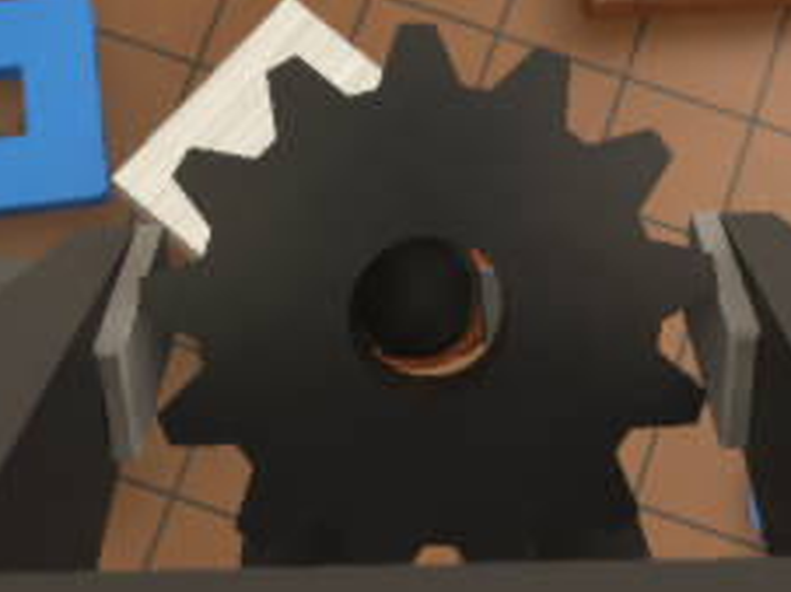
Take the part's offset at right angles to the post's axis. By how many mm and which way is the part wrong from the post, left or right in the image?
1.5 mm right
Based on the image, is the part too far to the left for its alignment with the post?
No
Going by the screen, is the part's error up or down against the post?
The error is down on the screen.
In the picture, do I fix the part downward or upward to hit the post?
Fix it upward in the picture.
